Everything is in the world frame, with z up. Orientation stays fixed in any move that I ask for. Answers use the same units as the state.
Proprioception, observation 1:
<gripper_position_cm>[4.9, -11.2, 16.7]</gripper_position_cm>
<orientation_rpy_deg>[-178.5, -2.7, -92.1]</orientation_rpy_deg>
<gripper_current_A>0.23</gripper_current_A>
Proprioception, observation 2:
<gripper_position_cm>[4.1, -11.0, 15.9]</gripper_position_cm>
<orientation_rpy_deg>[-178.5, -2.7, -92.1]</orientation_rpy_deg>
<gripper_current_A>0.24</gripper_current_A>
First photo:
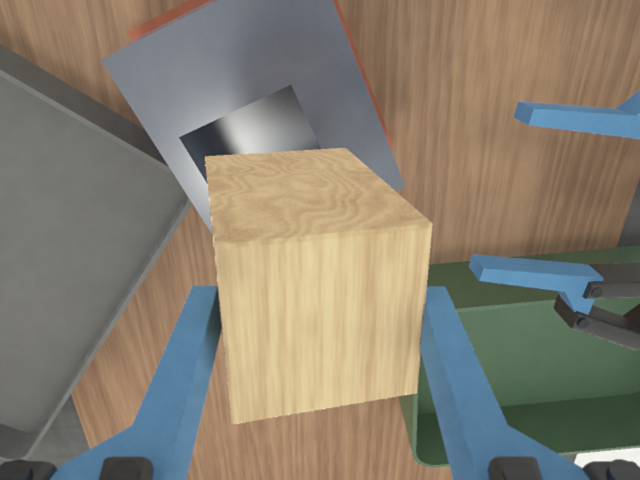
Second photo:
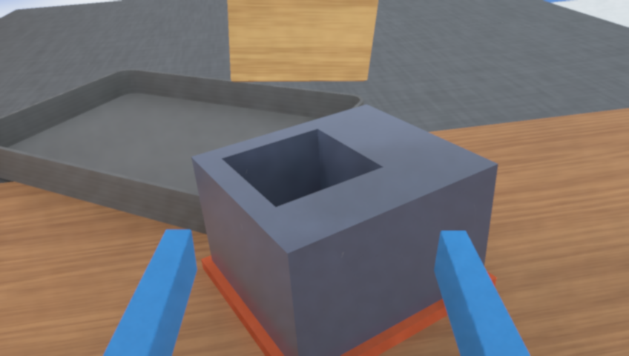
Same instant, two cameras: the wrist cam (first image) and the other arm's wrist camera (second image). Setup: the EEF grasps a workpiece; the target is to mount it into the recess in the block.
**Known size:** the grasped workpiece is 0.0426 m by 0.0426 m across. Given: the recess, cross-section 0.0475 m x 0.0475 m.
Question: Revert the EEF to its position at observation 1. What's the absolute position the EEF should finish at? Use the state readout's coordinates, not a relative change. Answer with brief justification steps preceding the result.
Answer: Now at [4.1, -11.0, 15.9]
Move by [0.8, -0.2, 0.8]
x: 4.1 + 0.8 = 4.9
y: -11.0 - 0.2 = -11.2
z: 15.9 + 0.8 = 16.7
Answer: [4.9, -11.2, 16.7]
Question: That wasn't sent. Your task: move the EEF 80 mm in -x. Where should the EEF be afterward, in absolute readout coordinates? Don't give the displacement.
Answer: [-3.9, -11.0, 15.9]
